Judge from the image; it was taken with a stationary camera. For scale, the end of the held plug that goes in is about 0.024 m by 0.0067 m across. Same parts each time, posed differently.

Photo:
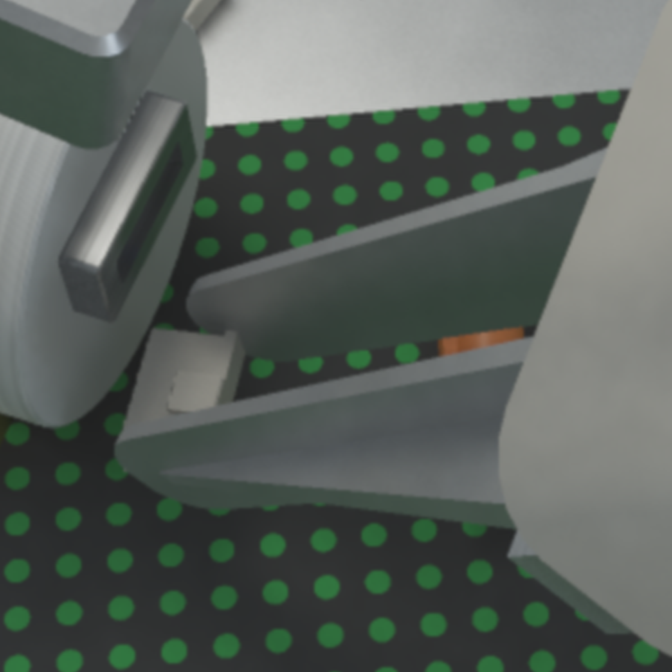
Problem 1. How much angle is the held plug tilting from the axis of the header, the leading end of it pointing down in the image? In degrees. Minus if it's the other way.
+11
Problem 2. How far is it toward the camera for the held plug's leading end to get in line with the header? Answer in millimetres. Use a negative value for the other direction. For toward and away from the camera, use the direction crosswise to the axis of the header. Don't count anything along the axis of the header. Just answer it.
+17
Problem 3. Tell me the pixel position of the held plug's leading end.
(137, 399)

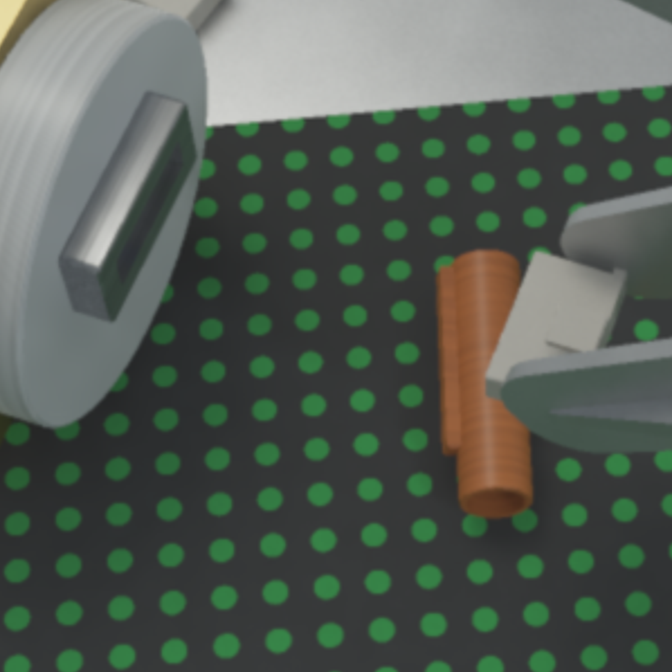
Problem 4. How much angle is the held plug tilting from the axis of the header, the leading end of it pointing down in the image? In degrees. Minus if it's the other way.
0
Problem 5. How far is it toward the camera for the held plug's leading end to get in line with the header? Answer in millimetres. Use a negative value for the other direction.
0
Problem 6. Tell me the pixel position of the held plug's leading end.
(510, 322)

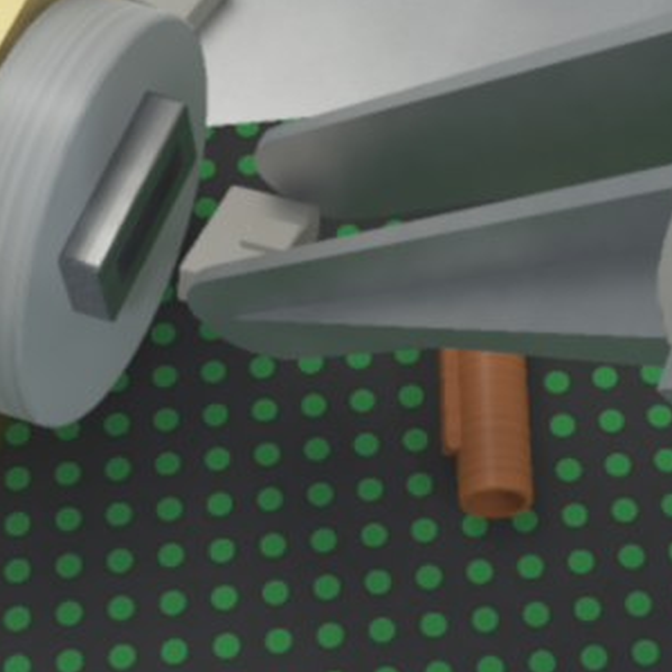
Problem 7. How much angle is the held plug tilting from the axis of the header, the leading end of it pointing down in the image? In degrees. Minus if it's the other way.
+3
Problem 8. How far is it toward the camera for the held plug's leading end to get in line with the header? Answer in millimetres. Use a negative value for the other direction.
+2
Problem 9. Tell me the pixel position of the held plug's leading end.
(205, 241)

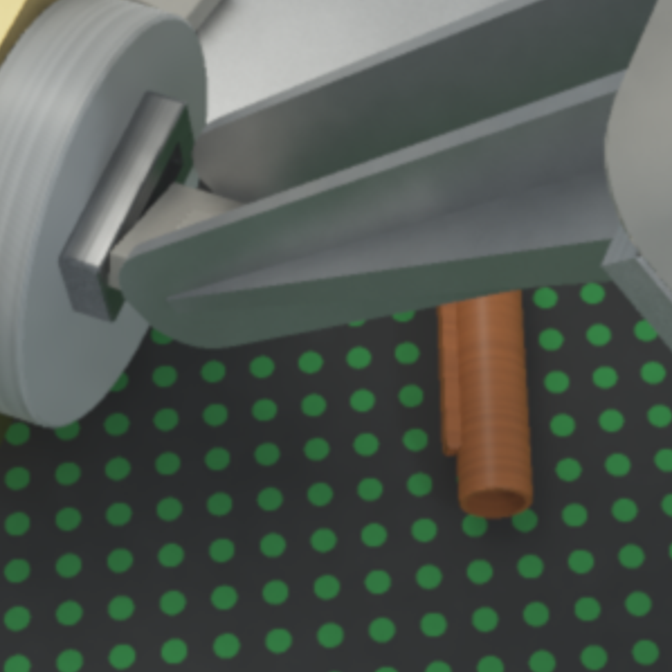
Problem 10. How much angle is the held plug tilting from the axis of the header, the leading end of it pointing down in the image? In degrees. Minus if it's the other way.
0
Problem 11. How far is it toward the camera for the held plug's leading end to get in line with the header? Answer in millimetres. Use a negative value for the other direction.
-2
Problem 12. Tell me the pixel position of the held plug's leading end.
(140, 232)

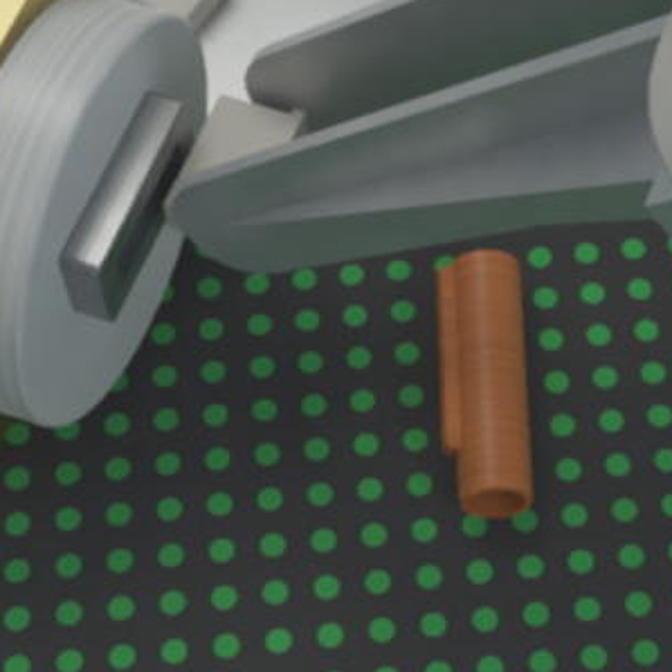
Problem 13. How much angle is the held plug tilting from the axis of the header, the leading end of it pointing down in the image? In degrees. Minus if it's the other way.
0
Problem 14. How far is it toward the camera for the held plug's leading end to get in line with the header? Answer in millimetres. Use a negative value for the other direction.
+10
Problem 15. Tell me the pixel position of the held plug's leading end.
(193, 159)
